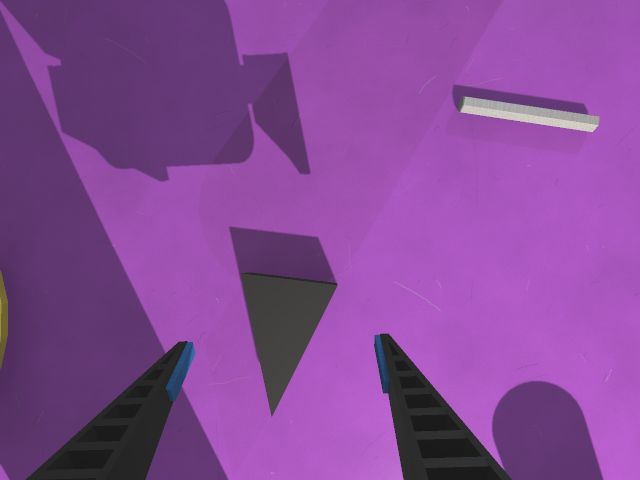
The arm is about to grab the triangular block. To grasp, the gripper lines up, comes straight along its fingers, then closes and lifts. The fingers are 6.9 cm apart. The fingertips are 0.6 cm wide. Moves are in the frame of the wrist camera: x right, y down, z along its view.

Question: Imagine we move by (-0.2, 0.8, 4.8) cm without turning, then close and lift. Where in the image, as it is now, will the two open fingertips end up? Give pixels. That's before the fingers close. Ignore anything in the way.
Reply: (223, 334) and (356, 329)

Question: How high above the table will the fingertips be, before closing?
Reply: 1.8 cm

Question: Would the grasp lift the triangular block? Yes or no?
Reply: Yes

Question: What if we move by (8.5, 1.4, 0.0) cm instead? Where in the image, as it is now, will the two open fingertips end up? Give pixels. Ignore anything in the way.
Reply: (416, 383) and (598, 377)

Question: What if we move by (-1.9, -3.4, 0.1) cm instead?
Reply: (147, 259) and (325, 251)

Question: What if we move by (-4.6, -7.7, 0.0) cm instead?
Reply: (74, 147) and (252, 138)

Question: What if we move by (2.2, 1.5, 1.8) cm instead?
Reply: (258, 370) and (418, 364)
